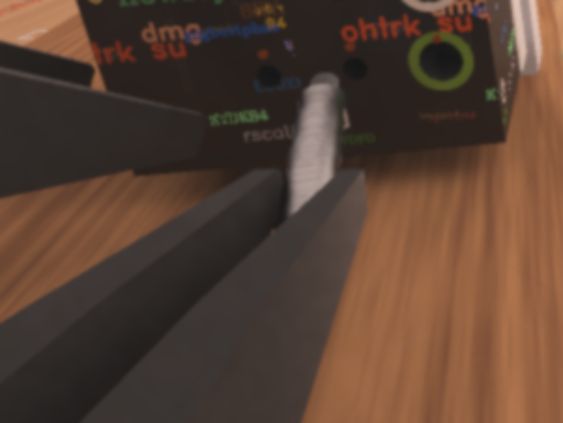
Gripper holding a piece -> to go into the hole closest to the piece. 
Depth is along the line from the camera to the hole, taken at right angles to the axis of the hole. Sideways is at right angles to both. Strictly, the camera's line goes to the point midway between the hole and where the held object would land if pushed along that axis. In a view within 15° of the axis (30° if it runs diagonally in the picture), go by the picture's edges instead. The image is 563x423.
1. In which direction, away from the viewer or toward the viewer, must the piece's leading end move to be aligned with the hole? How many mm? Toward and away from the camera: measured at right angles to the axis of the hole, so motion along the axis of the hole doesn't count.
Away, 0.5 mm
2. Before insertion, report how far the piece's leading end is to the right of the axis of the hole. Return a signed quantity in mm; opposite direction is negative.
-3.3
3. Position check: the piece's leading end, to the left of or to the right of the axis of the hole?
Left
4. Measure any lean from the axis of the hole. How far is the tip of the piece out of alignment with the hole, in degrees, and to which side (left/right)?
20 degrees, left
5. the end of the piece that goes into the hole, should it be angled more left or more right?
right
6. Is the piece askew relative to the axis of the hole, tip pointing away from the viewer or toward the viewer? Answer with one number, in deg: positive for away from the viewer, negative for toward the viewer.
-4
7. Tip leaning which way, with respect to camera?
Toward the camera.
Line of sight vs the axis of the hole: 32°
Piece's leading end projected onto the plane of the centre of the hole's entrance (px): (343, 59)
